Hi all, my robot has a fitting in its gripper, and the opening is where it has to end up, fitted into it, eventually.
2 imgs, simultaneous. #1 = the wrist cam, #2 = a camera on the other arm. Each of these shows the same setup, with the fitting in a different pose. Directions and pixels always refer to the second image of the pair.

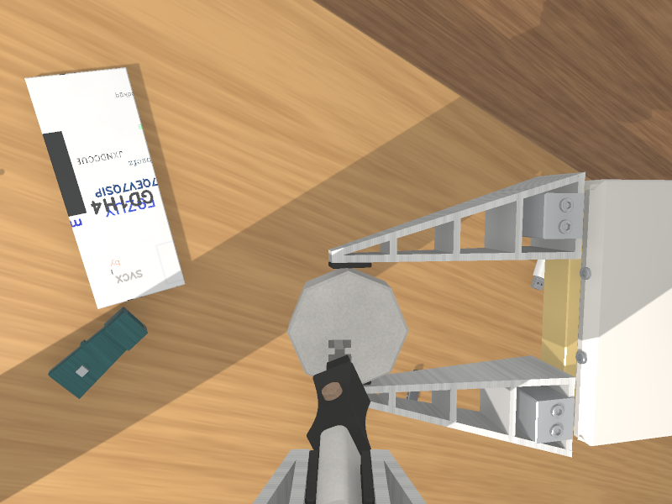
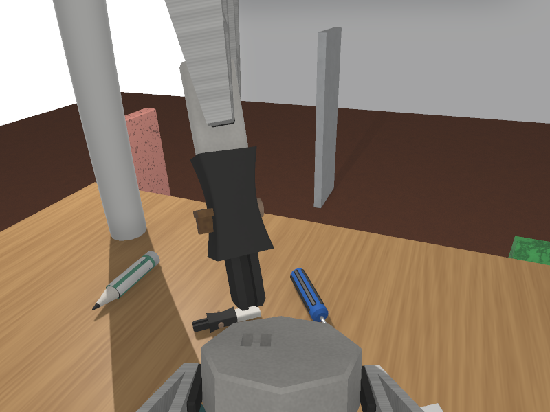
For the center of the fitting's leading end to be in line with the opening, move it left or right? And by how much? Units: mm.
Right, 2 mm
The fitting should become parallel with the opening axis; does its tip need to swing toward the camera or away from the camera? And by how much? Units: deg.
Away, 3°
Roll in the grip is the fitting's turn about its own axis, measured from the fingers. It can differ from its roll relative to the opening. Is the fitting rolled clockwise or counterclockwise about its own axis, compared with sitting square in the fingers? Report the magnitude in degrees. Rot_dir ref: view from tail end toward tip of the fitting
Counterclockwise, 23°
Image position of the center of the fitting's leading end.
(249, 305)
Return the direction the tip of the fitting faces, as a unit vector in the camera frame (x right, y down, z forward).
[0.17, 0.98, 0.04]

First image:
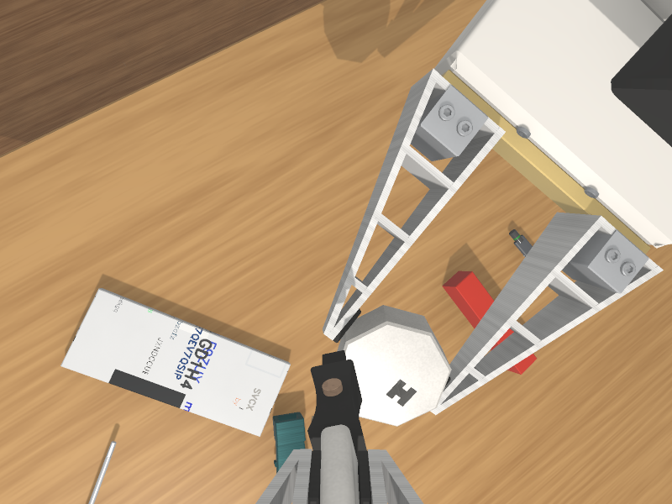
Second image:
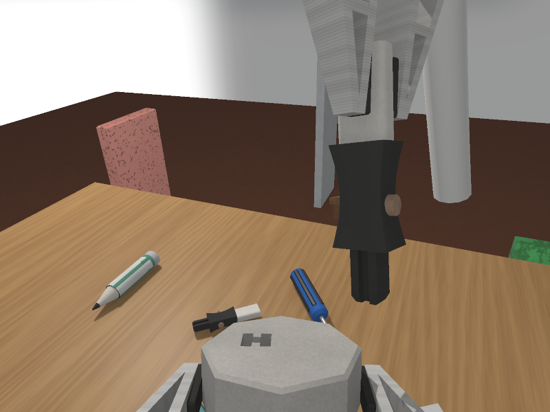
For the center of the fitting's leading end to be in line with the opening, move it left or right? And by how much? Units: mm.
Left, 31 mm
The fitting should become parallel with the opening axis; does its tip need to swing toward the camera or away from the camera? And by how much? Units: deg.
Away, 1°
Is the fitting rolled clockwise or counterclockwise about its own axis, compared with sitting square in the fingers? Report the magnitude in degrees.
Counterclockwise, 12°
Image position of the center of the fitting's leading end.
(370, 300)
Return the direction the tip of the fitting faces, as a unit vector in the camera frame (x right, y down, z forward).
[0.05, 1.00, 0.08]

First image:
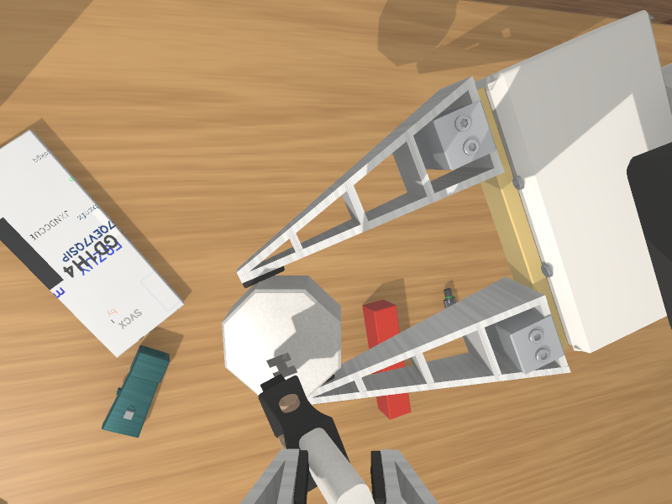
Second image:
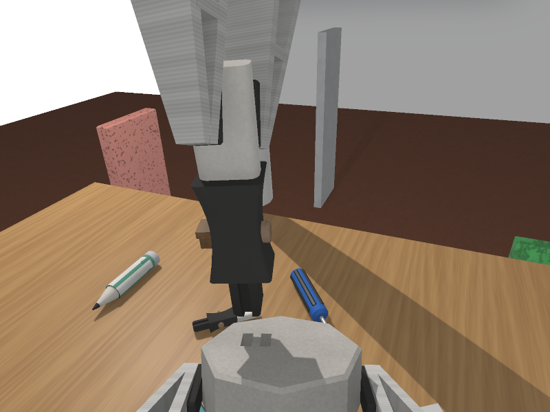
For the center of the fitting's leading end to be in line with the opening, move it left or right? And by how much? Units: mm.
Right, 2 mm
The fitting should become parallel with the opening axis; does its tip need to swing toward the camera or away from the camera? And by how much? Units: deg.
Toward, 24°
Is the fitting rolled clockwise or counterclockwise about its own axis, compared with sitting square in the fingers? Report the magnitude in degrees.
Counterclockwise, 20°
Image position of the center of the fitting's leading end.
(249, 308)
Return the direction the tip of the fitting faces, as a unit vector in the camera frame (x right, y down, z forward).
[0.07, 0.87, 0.49]

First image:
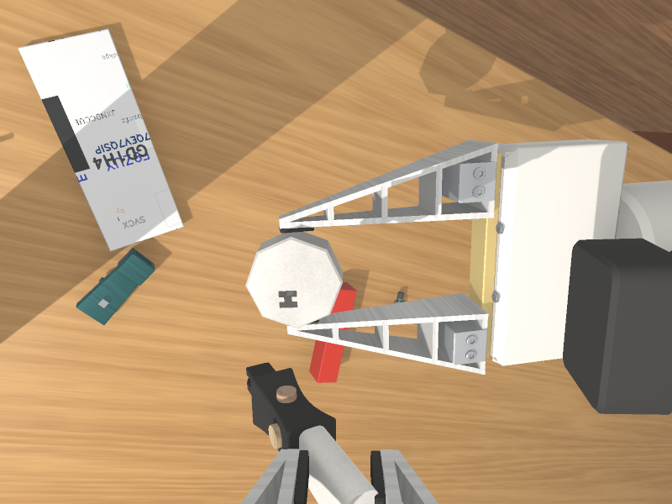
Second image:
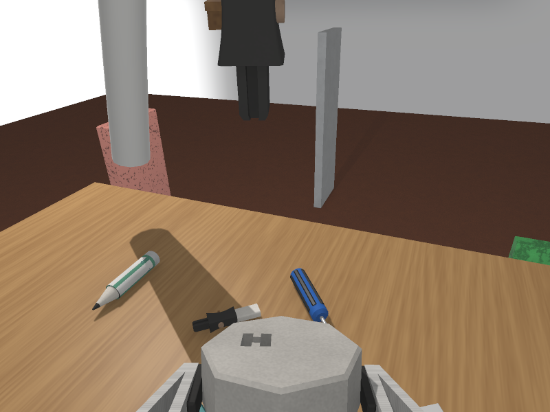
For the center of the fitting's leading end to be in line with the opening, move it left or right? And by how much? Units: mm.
0 mm
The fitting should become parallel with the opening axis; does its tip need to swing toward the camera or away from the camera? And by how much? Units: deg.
Toward, 28°
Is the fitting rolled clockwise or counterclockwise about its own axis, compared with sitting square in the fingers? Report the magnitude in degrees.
0°
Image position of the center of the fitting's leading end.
(255, 116)
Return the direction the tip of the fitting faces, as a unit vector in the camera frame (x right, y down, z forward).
[0.02, 0.83, 0.56]
